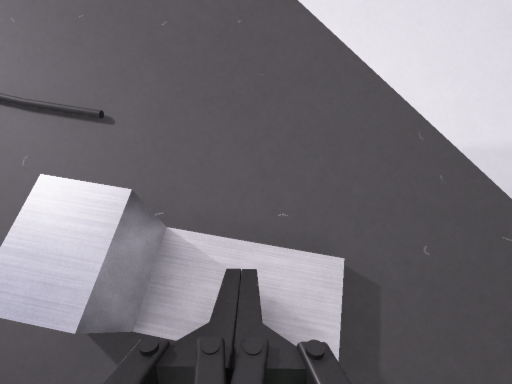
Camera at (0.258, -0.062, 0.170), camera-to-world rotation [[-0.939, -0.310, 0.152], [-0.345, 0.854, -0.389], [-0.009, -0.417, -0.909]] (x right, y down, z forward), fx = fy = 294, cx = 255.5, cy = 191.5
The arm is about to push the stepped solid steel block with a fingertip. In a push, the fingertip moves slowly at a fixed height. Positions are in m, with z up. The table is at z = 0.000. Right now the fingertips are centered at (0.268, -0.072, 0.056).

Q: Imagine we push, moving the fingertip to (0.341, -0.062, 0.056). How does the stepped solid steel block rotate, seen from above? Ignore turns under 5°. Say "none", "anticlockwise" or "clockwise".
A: none

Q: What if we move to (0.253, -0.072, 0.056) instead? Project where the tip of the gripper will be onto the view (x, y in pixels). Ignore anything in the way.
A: (280, 303)

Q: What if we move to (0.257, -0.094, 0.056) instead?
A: (288, 244)
